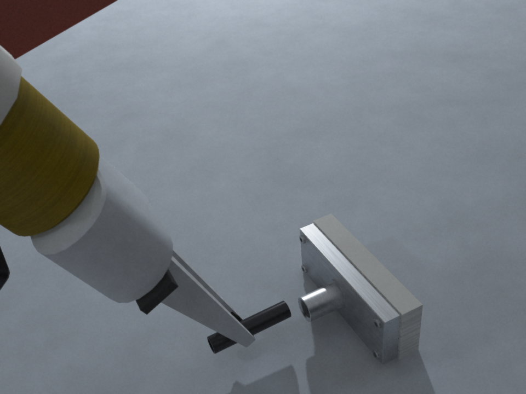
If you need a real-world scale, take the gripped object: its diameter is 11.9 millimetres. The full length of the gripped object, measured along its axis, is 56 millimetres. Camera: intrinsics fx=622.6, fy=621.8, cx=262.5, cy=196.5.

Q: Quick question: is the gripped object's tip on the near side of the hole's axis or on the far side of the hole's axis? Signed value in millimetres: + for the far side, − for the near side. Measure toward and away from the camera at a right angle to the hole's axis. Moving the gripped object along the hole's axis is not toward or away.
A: 4.5
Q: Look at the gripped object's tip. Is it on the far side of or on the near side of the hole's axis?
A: Far side
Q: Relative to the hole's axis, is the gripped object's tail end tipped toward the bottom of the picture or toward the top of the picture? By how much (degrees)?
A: Down, 1.3 degrees
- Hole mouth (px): [304, 309]
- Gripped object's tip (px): [286, 308]
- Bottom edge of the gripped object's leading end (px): [290, 317]
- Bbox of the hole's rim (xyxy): [299, 300, 309, 318]
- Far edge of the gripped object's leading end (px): [284, 309]
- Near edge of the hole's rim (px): [307, 308]
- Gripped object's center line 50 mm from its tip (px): [218, 341]
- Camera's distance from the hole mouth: 41.8 cm
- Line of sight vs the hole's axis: 72.3 degrees
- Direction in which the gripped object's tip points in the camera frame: [0.88, -0.36, 0.31]
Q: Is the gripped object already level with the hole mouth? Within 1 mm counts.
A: No
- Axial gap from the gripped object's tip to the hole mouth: 9.6 mm
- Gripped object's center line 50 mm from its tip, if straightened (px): [218, 339]
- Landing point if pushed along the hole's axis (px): [299, 303]
